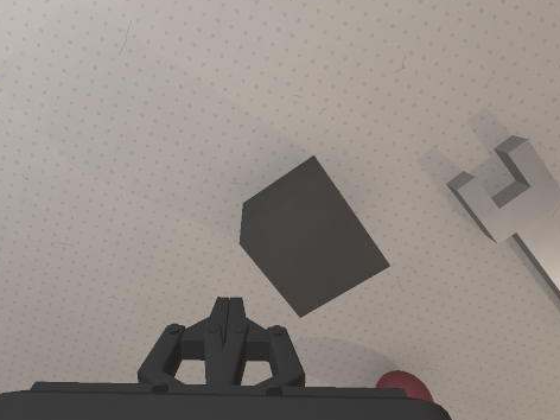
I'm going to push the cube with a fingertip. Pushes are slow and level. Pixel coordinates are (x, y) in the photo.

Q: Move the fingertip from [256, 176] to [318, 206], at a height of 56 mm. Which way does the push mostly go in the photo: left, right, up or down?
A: right

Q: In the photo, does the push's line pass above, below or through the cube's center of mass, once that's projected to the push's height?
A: Above it

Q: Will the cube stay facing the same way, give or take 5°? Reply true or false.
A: false
